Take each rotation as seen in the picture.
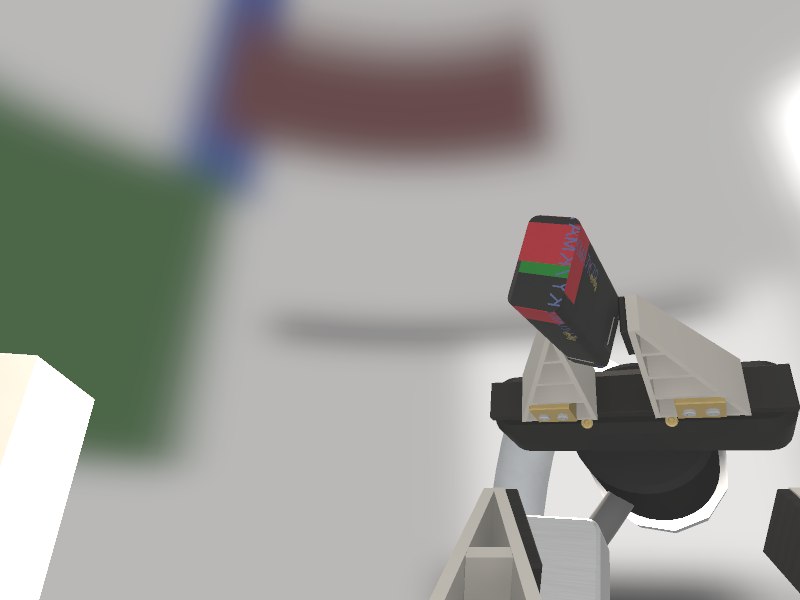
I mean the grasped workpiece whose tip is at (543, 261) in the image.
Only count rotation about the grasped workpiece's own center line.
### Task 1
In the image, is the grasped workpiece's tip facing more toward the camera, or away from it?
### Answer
Toward

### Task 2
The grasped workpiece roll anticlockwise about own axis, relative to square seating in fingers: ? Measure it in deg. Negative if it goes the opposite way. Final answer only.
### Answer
-18

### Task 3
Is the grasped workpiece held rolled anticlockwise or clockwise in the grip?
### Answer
Clockwise
